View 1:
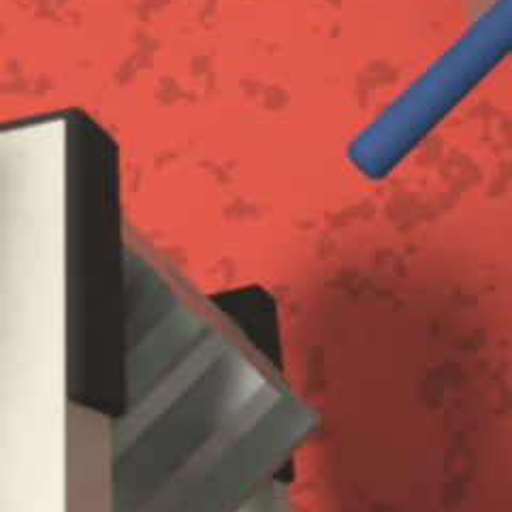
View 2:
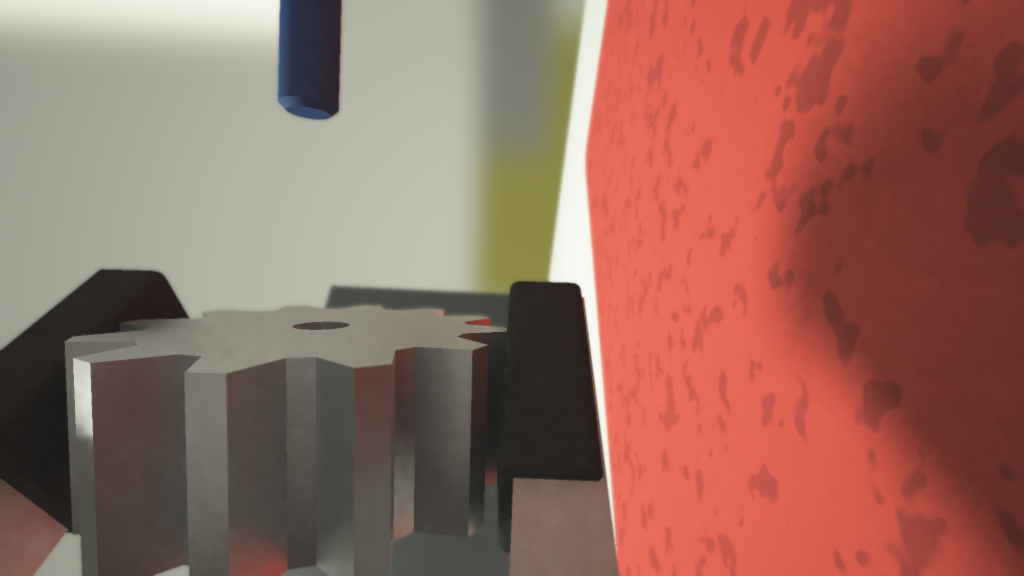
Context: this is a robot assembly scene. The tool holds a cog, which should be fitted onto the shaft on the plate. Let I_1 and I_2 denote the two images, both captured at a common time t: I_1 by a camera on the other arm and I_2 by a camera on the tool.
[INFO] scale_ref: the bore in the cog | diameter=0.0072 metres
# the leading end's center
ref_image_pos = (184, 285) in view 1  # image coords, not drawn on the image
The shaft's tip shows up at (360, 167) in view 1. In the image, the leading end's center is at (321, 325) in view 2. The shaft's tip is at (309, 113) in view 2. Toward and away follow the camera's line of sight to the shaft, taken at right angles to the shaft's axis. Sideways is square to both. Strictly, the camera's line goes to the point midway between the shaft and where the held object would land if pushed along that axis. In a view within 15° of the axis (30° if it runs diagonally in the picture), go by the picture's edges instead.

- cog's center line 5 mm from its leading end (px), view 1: (153, 313)
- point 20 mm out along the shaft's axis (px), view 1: (250, 274)
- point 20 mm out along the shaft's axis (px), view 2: (305, 277)
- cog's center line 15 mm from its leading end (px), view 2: (321, 432)
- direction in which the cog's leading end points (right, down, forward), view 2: [0.03, -1.00, -0.07]
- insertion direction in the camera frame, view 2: [0.05, -1.00, -0.05]
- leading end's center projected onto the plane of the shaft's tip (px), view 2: (326, 126)
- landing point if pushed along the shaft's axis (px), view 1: (332, 143)
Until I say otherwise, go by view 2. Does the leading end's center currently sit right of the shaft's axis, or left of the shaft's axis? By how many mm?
right, 2.1 mm
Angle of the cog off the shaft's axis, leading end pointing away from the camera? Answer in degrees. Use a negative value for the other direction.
-1
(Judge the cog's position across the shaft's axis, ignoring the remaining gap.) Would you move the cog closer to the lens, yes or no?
Yes
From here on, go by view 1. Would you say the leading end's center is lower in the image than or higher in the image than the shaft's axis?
higher
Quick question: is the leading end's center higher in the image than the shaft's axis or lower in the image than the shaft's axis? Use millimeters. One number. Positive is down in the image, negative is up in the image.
-5.0
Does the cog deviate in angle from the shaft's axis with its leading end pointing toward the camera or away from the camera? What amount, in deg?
toward, 1°
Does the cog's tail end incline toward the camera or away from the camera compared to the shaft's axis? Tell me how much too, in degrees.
away, 1°
